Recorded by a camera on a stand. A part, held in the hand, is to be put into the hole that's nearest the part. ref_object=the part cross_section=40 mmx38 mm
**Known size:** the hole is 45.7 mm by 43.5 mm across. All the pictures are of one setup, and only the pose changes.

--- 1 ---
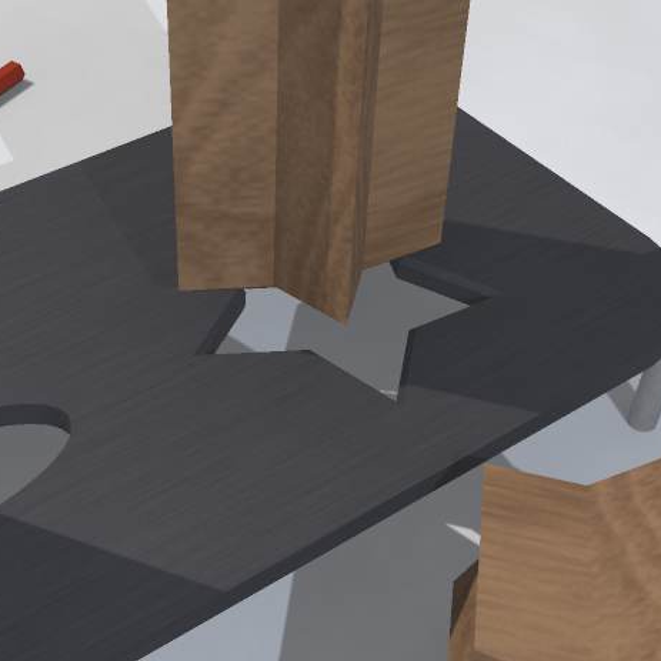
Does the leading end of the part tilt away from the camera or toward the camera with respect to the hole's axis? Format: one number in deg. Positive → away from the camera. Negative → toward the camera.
-3

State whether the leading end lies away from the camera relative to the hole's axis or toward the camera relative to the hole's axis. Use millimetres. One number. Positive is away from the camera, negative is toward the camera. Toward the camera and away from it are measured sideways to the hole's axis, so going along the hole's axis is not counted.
2.0

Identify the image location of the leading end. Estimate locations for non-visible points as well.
(297, 248)

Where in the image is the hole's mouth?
(334, 289)

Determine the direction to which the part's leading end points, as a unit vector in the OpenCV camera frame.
[0.01, 0.70, 0.71]

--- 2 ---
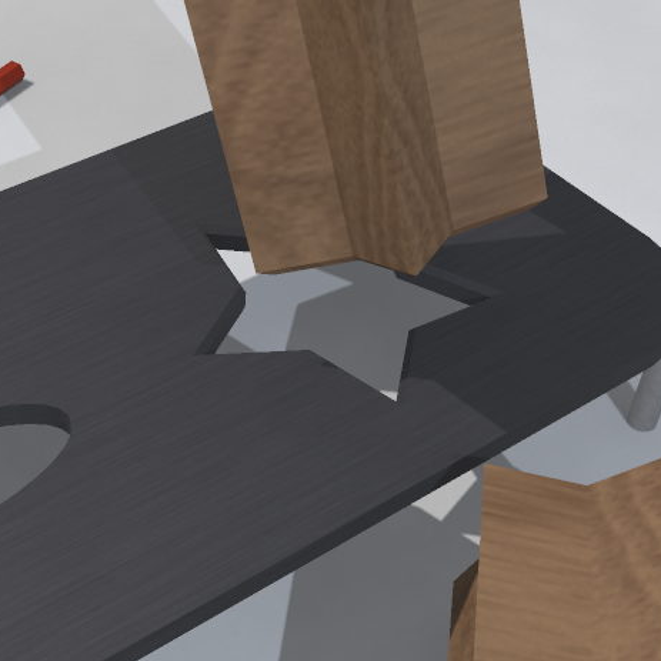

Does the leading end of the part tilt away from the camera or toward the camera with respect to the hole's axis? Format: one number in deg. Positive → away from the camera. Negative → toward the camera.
-15

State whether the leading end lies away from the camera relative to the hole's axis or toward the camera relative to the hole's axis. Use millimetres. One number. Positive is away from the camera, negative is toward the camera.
-4.6

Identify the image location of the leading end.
(395, 227)

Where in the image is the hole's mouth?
(334, 289)

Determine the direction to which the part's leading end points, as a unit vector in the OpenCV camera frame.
[0.26, 0.83, 0.50]

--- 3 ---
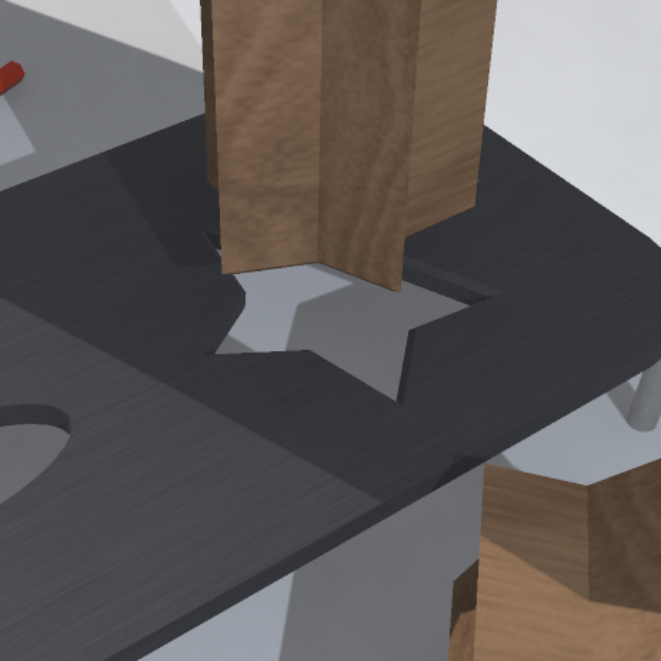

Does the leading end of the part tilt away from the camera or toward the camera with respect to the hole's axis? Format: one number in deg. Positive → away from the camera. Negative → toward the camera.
-4

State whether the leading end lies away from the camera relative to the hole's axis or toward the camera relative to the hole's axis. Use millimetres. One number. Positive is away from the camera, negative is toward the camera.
1.9

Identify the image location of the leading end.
(331, 223)

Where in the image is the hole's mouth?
(334, 289)

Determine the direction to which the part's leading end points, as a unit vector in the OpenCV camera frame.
[0.03, 0.72, 0.69]

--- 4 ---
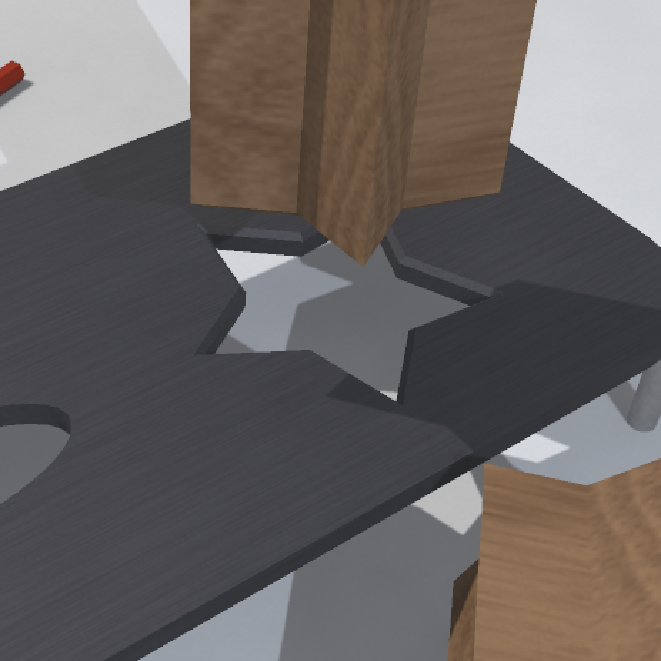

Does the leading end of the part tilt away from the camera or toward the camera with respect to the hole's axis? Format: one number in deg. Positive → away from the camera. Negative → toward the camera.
-1

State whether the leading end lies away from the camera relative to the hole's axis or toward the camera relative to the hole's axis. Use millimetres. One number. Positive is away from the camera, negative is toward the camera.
-8.6

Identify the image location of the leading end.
(338, 176)

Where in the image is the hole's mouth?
(334, 289)

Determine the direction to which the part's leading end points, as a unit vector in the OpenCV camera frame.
[-0.01, 0.68, 0.73]

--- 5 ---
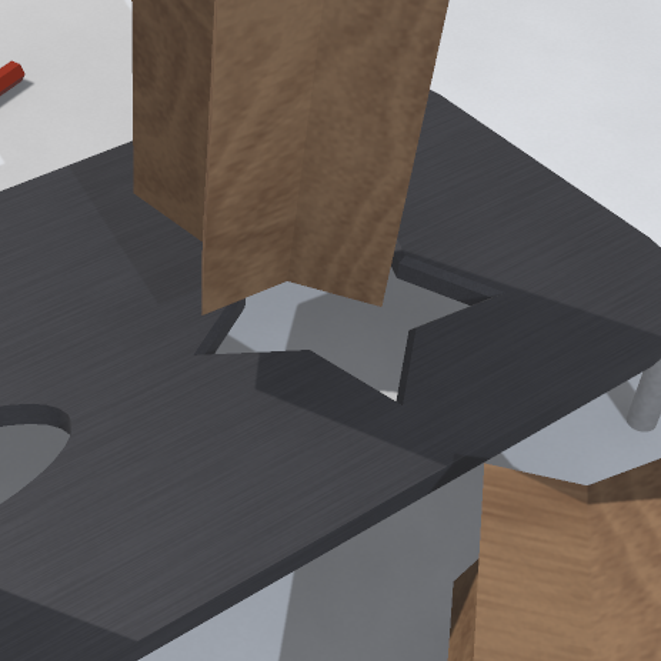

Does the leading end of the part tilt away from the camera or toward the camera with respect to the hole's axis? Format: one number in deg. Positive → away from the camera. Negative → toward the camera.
8

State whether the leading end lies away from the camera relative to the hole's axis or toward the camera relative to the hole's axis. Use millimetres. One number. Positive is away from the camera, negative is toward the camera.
-2.1

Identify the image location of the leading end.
(276, 226)

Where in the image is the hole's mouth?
(334, 289)

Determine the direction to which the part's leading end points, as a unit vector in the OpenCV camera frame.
[-0.04, 0.54, 0.84]

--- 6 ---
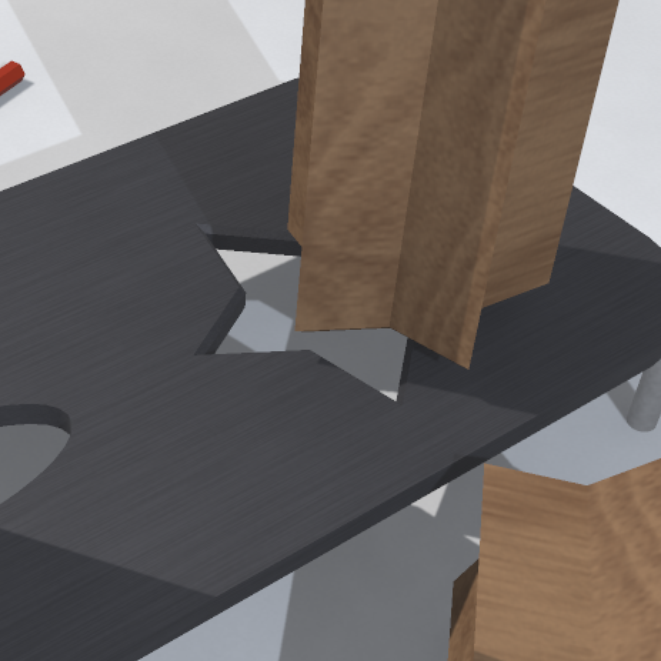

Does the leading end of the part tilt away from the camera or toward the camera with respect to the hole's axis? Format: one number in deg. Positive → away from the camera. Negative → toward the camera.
-3

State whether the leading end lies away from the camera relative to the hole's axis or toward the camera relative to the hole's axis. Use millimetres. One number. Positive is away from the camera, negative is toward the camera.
-1.2

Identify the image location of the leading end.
(405, 286)

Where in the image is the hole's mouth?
(334, 289)

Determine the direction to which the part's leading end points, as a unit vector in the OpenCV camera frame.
[-0.03, 0.70, 0.72]

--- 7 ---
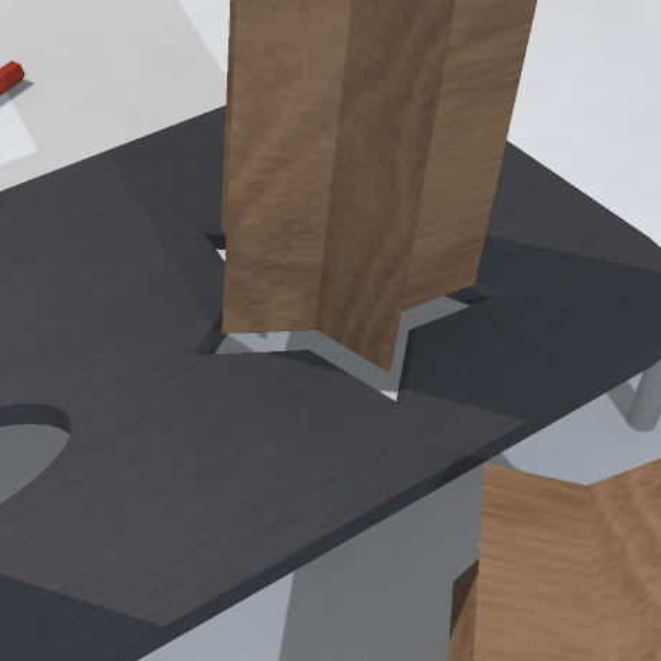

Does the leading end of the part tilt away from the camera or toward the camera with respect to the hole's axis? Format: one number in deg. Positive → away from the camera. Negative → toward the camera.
0

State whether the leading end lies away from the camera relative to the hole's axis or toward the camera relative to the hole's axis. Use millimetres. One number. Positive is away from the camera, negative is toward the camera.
0.0

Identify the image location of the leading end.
(334, 287)

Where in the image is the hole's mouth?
(334, 289)

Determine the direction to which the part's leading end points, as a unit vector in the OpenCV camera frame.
[-0.03, 0.66, 0.75]
